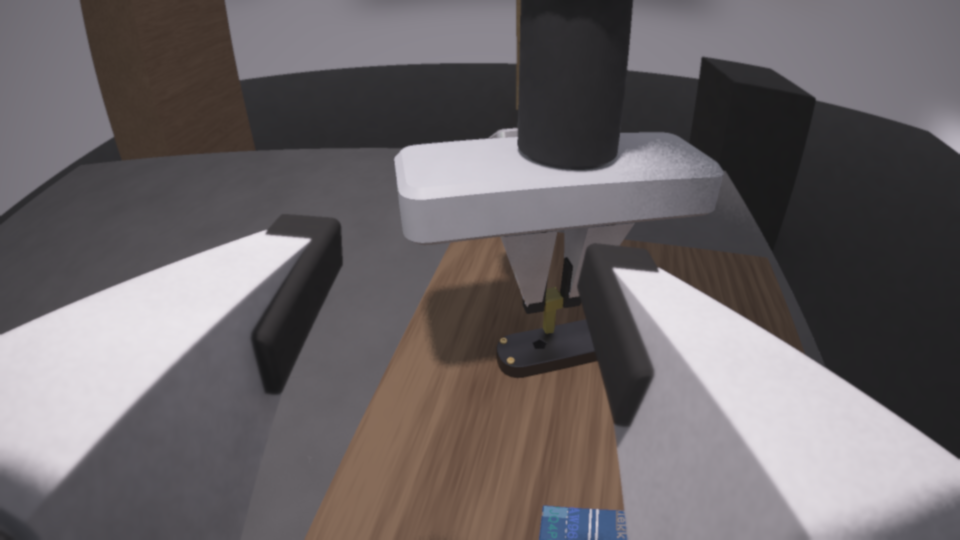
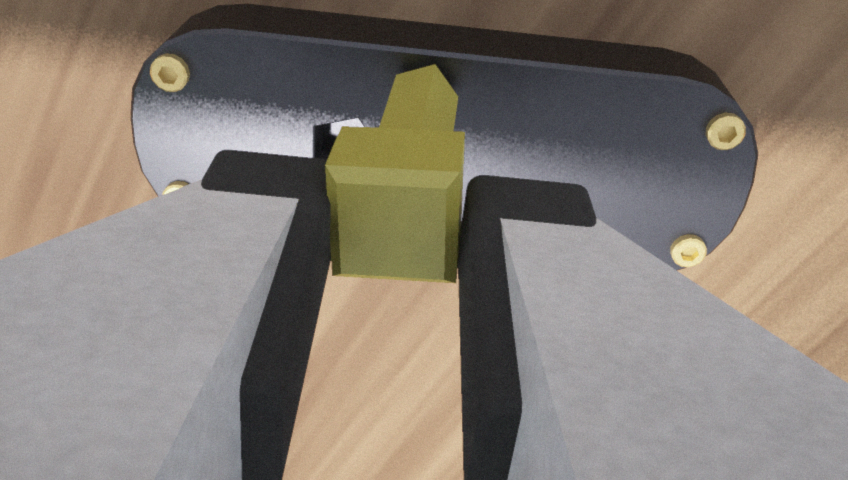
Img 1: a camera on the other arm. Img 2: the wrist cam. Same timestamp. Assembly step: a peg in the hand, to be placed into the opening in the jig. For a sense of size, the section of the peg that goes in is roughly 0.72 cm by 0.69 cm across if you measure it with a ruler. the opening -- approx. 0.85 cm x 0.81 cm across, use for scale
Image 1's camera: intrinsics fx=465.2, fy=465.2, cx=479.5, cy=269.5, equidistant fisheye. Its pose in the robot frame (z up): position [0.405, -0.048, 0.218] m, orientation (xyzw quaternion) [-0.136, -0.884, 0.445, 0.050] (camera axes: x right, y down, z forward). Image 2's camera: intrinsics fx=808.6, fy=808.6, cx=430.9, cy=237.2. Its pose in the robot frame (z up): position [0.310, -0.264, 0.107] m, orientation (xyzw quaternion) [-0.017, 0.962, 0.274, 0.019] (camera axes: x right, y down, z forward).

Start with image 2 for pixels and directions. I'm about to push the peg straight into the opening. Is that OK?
No. Roll the peg 4° clockwise, as seen from its tail end. Move the peg 7.3 mm to the left and 10.0 mm further from the camera. Then guide it straight in.
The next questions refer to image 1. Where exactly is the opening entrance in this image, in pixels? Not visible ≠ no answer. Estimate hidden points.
(539, 344)
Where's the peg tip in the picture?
(549, 329)
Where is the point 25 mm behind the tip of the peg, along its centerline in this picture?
(550, 298)
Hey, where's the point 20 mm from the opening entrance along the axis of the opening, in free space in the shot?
(541, 319)
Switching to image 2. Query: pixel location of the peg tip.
(424, 95)
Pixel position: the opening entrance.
(344, 150)
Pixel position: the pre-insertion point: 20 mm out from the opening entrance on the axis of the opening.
(316, 239)
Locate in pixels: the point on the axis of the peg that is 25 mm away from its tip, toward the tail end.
(397, 208)
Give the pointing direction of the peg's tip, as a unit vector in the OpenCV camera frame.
[0.08, -0.53, 0.84]
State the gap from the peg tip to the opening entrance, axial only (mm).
1.8 mm
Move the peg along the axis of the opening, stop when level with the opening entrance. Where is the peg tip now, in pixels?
(424, 89)
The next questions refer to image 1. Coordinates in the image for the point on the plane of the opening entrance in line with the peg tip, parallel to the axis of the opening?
(548, 331)
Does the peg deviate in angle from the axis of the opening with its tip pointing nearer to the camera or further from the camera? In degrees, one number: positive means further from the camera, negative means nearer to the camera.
1
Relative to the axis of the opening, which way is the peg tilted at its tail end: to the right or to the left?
left
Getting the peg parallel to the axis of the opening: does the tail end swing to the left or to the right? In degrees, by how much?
right, 2°
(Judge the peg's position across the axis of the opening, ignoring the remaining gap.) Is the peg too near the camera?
No
